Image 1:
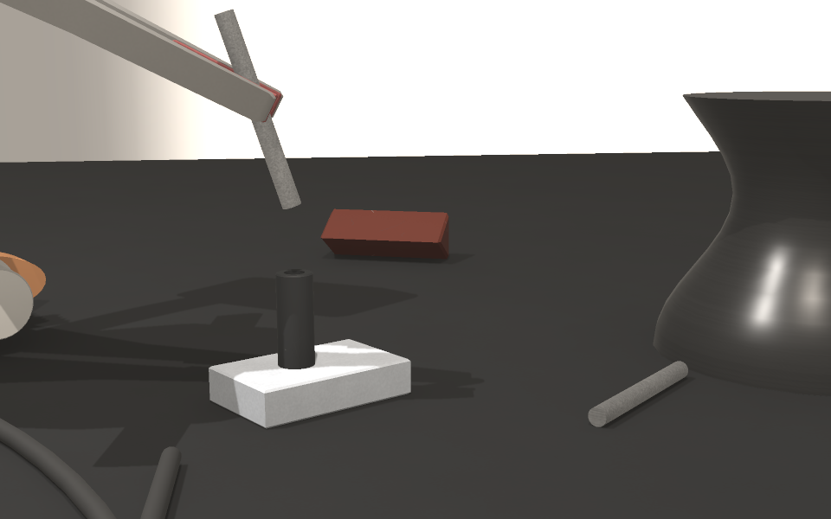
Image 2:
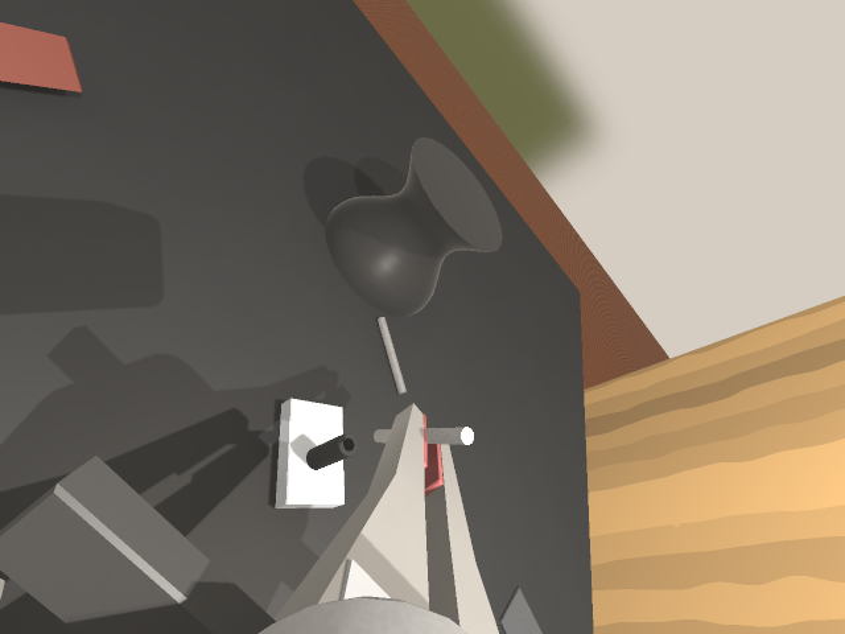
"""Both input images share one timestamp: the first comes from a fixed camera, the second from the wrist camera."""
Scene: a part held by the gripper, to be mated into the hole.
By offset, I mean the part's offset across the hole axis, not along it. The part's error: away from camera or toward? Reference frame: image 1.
Toward the camera.
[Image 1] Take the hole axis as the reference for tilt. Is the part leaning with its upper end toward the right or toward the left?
Its upper end is leaning toward the left.
